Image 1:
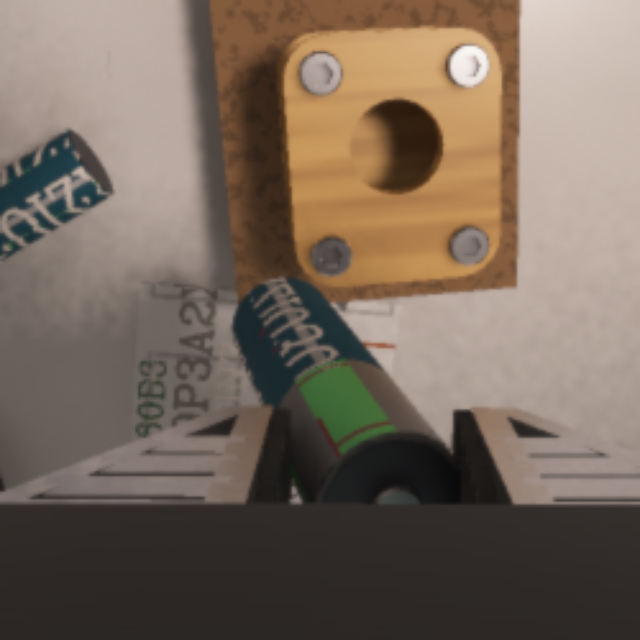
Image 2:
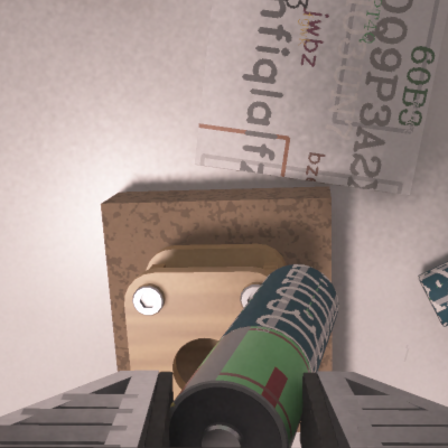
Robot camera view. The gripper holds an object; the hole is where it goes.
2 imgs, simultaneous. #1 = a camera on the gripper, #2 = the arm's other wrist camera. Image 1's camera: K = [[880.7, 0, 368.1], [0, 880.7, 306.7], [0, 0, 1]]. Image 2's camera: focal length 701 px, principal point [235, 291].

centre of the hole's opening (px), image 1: [396, 147]
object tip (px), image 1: [282, 325]
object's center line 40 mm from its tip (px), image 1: [361, 455]
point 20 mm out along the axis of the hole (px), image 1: [422, 167]
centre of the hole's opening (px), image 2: [206, 370]
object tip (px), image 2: [298, 303]
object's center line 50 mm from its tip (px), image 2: [224, 441]
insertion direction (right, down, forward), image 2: [0.10, -0.30, 0.95]
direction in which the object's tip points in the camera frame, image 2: [0.25, -0.29, 0.93]
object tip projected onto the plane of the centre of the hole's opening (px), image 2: [299, 274]
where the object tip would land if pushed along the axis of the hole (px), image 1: [277, 288]
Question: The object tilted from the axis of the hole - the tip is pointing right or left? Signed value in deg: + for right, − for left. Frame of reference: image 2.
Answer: +8
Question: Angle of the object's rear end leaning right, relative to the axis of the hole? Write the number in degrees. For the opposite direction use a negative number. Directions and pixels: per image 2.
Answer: -8
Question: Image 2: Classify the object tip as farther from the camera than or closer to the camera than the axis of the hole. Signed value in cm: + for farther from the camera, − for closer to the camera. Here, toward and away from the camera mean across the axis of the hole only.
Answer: -2.54
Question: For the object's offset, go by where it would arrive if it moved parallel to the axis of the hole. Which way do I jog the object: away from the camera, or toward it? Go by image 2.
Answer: away
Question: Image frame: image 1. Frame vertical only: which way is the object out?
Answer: Toward the bottom
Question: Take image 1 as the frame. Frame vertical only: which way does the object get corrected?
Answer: Toward the top
